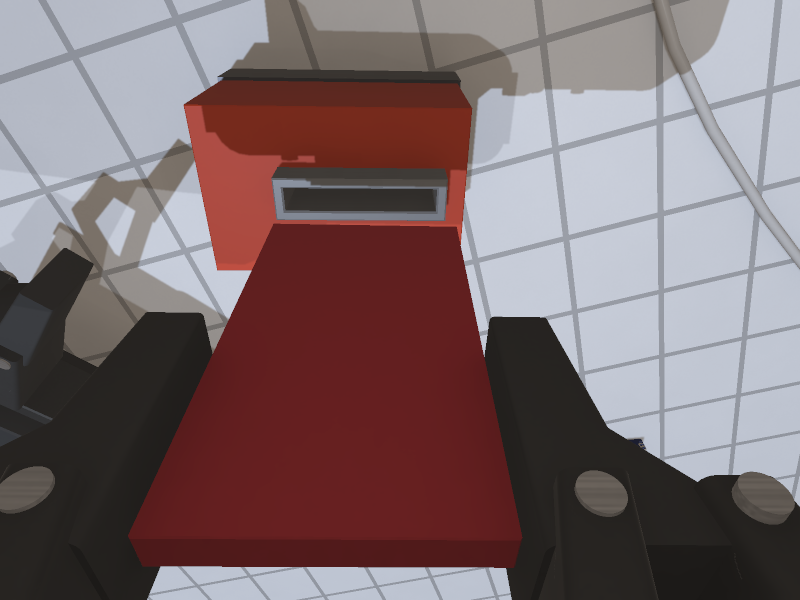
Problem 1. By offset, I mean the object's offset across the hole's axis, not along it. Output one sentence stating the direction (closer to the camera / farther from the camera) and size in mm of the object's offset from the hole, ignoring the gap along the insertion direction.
The object is 3 mm closer to the camera.

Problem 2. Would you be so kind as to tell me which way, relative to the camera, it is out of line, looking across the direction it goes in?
Toward the camera

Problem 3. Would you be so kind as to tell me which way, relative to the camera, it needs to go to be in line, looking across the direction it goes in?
Away from the camera

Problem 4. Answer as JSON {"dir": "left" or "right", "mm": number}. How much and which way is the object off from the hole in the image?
{"dir": "right", "mm": 2}

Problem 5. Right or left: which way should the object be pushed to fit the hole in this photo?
It should be pushed to the left.
